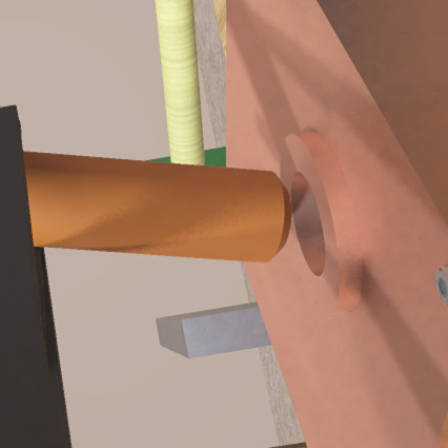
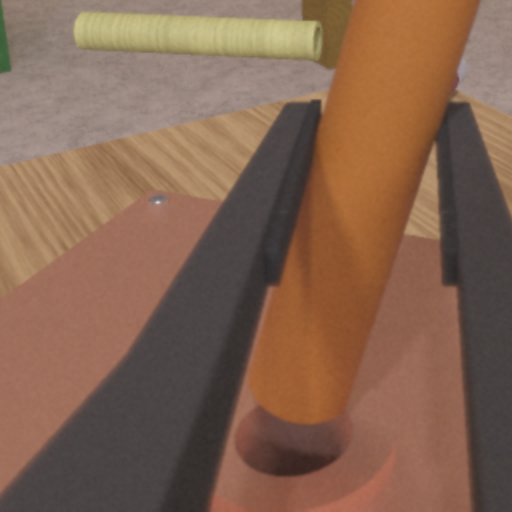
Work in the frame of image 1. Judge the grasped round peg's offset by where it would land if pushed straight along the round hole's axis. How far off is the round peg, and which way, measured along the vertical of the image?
2 mm toward the top

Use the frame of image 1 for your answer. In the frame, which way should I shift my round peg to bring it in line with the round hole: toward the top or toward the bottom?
bottom

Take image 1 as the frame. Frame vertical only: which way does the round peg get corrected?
Toward the bottom

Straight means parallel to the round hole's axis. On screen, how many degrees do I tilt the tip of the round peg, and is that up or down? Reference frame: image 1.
14°, up

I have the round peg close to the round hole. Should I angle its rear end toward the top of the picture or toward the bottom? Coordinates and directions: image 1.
Bottom

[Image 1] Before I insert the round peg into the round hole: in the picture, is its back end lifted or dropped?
Lifted

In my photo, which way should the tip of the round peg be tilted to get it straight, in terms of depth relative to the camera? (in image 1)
Toward the camera

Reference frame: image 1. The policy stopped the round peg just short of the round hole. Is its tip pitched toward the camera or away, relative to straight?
Its tip is pitched away from the camera.

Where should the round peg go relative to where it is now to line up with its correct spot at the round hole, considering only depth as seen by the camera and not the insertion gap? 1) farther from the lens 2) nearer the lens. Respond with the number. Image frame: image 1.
2

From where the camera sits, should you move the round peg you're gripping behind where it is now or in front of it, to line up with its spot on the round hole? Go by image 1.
In front
